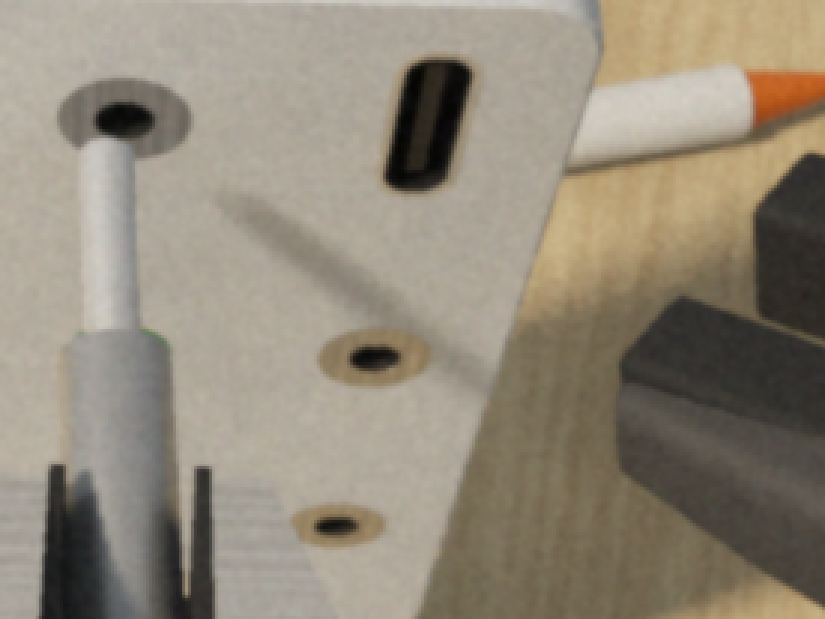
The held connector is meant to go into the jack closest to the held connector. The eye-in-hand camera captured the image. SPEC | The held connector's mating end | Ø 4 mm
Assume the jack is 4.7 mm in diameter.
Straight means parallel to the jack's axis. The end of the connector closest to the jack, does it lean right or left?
It leans left.
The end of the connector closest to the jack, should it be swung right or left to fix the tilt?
It should be swung right.
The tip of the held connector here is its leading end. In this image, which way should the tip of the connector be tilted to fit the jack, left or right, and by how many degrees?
Right, 3 degrees
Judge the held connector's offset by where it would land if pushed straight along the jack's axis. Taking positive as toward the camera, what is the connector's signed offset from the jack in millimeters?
+1.8 mm
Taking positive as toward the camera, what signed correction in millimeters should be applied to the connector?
-1.8 mm
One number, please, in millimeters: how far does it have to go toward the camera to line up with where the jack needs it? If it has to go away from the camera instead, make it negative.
-1.8 mm
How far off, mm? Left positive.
1.3 mm
